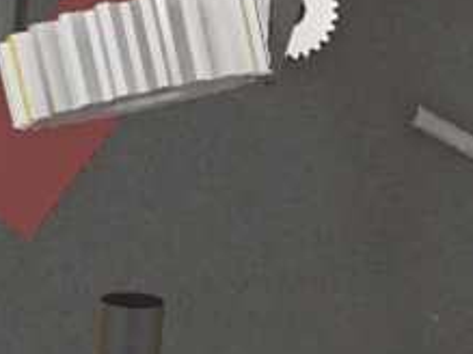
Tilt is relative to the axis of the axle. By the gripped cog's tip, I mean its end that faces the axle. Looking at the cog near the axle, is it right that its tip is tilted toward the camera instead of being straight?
Yes

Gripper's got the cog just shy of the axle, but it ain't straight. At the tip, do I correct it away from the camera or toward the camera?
Away

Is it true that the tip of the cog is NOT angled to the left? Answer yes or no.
yes

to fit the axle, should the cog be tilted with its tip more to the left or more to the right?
left

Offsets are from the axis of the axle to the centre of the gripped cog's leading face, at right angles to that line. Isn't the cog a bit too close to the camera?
Yes

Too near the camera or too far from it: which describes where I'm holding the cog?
Too near the camera.

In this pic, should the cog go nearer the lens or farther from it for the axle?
Farther
